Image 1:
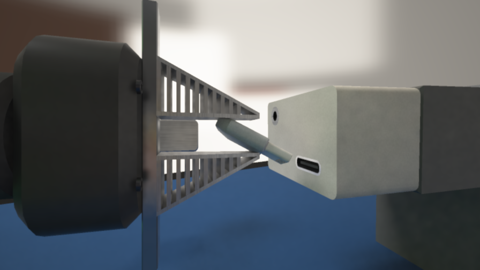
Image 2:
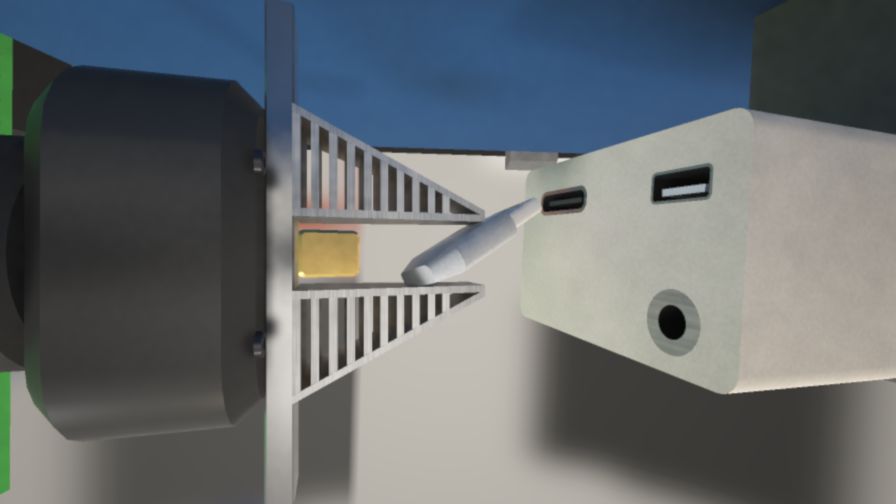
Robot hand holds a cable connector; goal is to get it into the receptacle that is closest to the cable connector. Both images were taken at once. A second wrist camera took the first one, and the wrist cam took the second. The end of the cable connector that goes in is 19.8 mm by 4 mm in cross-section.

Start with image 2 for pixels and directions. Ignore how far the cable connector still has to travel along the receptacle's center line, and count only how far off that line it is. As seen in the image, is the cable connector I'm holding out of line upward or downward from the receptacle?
downward
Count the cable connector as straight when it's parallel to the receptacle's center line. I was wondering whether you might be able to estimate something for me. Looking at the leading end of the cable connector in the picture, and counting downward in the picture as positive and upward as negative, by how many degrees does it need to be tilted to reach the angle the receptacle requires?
+26°
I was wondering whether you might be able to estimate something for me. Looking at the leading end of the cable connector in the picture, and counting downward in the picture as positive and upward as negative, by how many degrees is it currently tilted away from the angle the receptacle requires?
-26°
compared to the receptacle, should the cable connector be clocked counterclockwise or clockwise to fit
clockwise
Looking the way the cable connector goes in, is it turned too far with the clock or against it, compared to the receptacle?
Against it
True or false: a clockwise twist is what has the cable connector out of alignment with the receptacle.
False
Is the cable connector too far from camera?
Yes
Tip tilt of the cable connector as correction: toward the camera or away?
As correction, the tip should be tilted 23° toward the camera.
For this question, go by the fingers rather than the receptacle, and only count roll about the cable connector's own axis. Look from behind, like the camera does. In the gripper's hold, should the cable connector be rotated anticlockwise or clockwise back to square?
It should be rotated clockwise by 11 degrees.
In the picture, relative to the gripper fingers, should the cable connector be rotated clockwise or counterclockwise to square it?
It should be rotated clockwise.
